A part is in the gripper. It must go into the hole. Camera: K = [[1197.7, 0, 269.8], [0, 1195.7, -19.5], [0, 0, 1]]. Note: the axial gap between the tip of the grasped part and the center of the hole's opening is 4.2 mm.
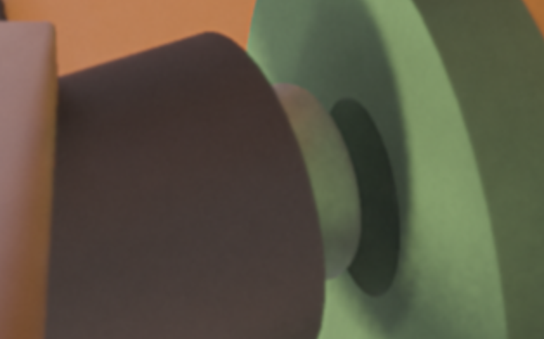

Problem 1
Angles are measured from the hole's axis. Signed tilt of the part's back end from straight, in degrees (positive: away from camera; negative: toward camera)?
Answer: -7°

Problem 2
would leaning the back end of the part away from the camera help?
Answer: yes

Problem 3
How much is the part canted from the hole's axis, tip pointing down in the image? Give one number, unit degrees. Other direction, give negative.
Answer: -6

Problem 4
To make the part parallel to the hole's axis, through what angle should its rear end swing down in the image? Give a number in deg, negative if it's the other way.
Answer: -6

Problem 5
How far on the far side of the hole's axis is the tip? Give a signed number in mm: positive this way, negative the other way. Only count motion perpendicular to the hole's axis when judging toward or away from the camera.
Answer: -1.6

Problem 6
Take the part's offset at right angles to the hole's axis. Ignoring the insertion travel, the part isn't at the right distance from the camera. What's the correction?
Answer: Move it farther from the camera.
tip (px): [310, 178]
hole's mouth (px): [358, 196]
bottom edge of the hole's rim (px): [374, 297]
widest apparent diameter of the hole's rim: 202 px
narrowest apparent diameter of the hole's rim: 71 px
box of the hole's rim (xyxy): [322, 97, 400, 297]
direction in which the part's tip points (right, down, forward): [0.88, -0.17, 0.43]
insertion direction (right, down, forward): [0.95, -0.09, 0.31]
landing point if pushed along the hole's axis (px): [362, 170]
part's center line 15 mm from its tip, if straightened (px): [109, 208]
